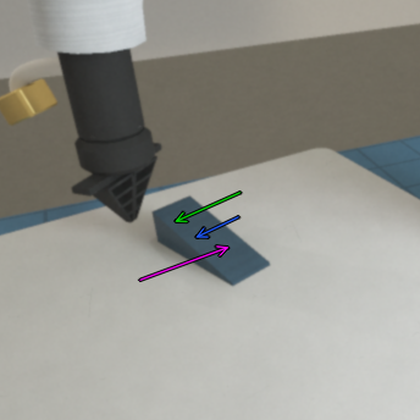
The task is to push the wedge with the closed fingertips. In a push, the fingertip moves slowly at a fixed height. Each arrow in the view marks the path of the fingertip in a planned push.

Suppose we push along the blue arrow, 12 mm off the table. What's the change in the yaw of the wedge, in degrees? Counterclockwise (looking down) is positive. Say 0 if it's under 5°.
0
